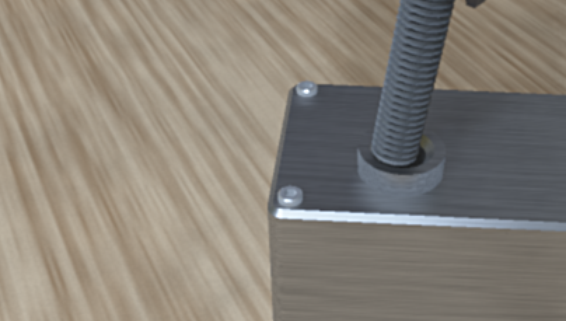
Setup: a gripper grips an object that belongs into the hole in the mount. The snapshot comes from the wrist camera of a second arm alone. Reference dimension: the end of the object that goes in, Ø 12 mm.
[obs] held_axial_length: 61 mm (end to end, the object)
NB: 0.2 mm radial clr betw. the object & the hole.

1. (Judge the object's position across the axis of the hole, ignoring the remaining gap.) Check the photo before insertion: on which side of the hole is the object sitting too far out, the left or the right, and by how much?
The left, 1.9 mm
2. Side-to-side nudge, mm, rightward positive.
1.9 mm
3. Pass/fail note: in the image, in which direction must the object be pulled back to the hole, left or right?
Right
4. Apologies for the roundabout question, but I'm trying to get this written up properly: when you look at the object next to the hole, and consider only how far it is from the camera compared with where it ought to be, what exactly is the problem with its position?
It's too close to the camera
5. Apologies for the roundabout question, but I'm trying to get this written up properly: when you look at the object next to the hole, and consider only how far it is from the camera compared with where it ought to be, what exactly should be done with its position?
Move it farther from the camera
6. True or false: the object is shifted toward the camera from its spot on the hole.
True
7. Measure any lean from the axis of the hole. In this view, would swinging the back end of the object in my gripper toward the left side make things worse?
No
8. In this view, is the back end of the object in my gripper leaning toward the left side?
No
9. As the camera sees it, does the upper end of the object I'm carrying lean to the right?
Yes
